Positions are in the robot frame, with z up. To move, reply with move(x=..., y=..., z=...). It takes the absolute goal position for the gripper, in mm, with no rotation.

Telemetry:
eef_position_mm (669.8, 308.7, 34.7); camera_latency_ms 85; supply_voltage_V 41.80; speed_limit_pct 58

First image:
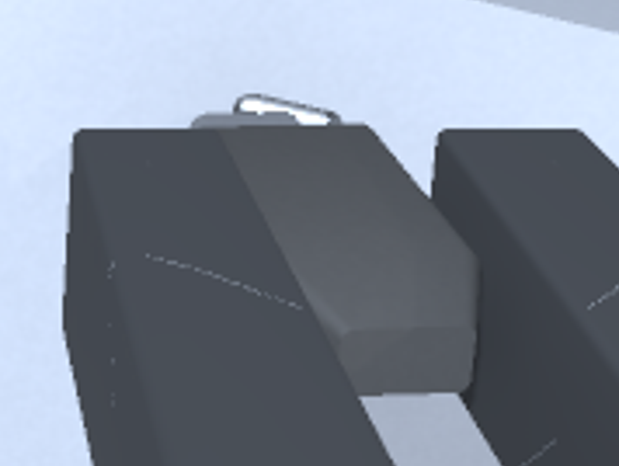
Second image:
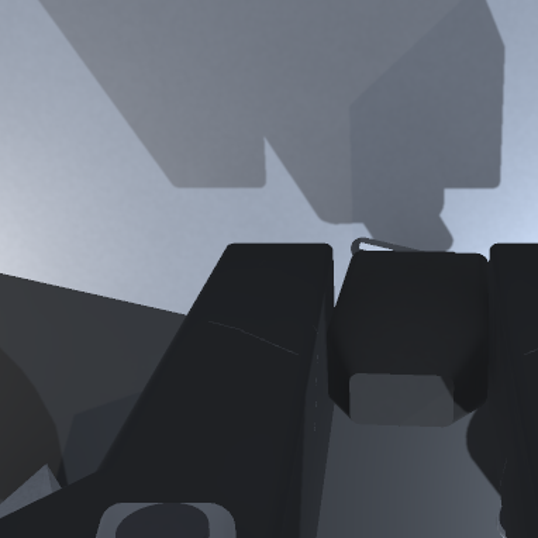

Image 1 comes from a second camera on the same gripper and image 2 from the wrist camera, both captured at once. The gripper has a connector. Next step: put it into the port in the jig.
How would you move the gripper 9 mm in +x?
move(x=678.8, y=308.7, z=34.7)
